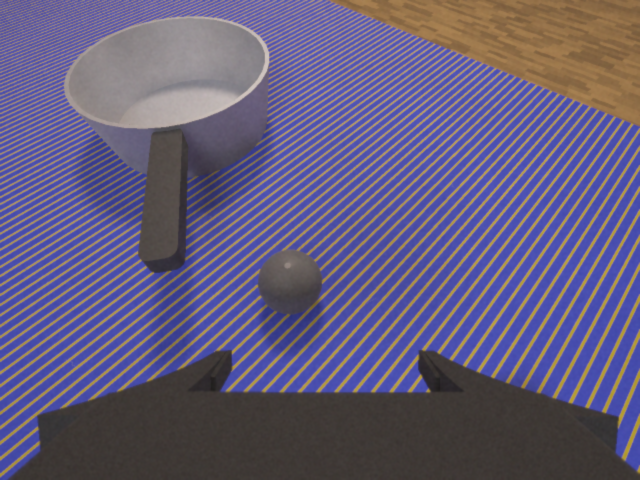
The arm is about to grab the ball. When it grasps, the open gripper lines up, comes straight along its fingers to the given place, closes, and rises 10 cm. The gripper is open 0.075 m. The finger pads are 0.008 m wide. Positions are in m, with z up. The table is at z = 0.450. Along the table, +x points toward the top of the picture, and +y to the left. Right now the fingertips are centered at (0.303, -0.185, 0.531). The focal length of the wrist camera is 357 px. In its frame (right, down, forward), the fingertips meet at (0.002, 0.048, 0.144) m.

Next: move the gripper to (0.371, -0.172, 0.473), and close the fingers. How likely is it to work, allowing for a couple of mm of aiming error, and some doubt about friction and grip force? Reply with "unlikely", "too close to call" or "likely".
likely

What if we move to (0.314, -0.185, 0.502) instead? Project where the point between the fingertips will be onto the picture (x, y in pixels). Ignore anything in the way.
(324, 352)

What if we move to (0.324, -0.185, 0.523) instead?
(324, 317)
